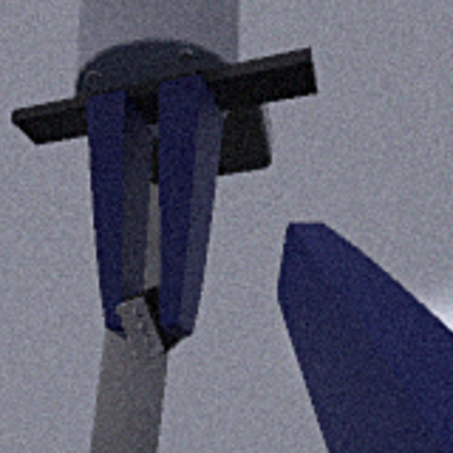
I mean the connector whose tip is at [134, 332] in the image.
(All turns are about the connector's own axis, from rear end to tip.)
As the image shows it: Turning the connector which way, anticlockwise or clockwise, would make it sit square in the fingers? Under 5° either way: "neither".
clockwise

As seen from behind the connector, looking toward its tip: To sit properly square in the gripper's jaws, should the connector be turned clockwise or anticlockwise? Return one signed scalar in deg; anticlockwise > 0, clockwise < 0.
16
